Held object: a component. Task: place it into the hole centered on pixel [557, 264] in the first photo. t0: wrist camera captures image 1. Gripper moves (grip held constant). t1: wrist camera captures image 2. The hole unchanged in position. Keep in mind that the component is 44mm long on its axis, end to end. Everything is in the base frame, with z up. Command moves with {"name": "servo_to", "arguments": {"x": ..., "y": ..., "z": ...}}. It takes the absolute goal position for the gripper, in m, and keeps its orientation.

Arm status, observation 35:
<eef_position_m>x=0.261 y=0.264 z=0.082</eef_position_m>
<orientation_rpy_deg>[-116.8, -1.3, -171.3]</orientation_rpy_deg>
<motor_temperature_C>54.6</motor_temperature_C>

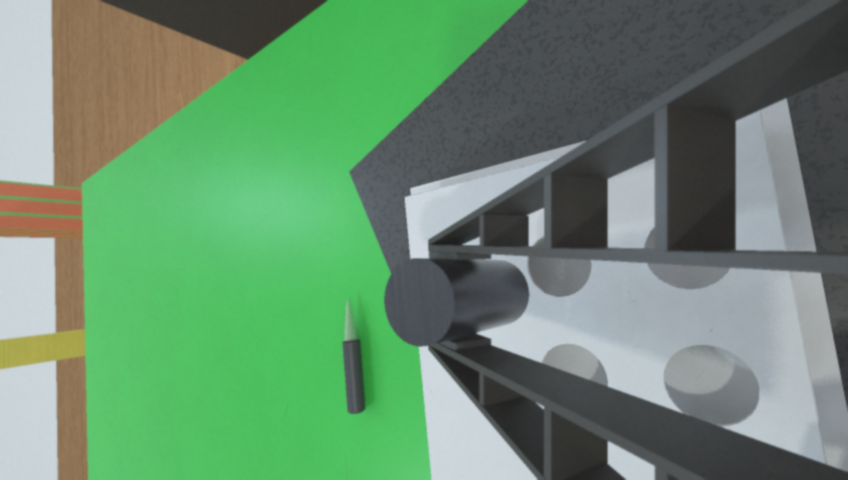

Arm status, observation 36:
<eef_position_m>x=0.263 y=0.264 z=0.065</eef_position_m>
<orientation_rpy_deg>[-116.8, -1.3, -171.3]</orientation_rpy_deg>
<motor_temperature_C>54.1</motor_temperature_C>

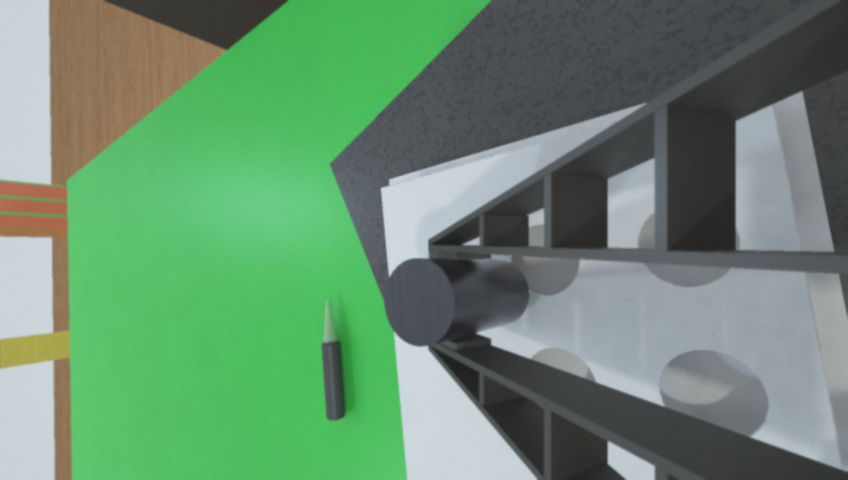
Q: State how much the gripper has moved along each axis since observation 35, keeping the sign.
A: x=0.002 y=0.000 z=-0.017
